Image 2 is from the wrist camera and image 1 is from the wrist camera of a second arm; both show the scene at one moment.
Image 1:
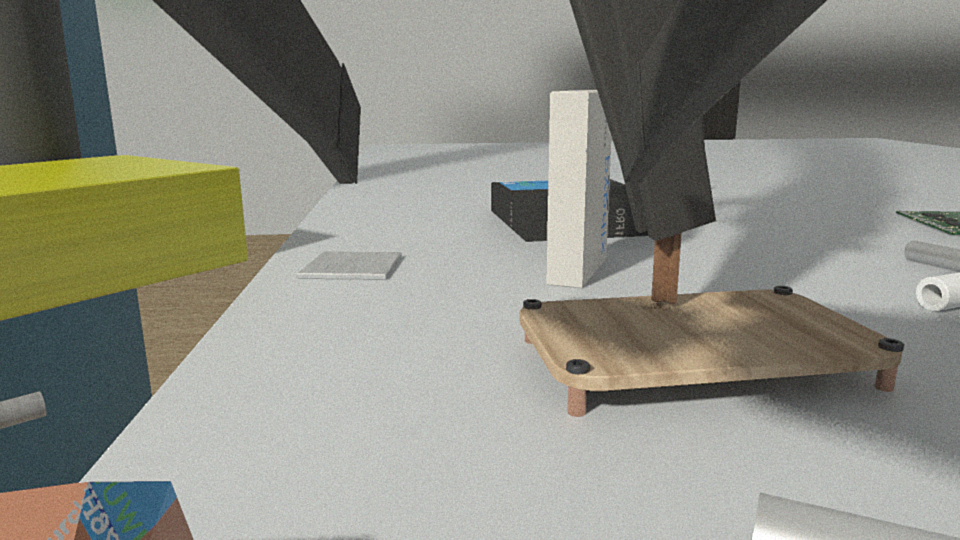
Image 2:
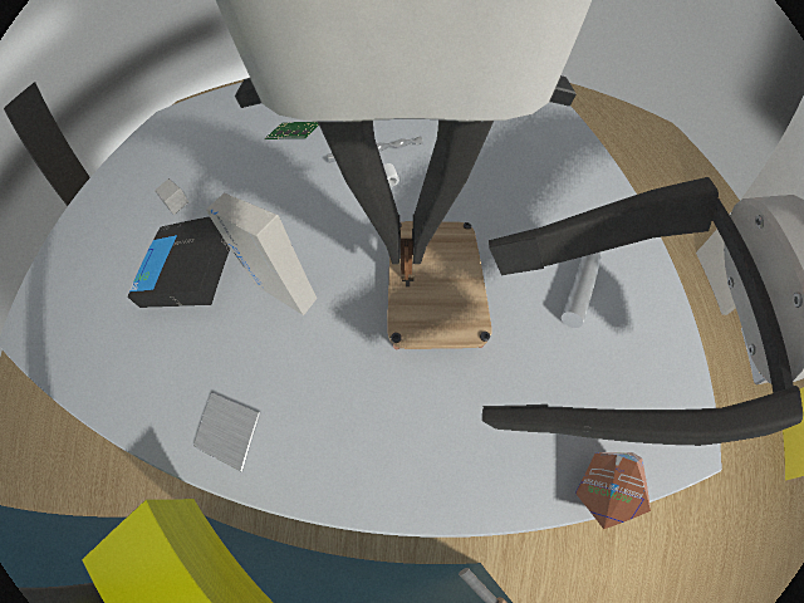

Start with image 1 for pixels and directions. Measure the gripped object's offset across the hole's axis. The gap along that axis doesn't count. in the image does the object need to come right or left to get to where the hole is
left

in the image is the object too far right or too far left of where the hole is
too far right

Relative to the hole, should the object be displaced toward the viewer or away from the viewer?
Toward the viewer

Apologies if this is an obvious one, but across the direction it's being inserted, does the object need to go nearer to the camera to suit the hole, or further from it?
nearer
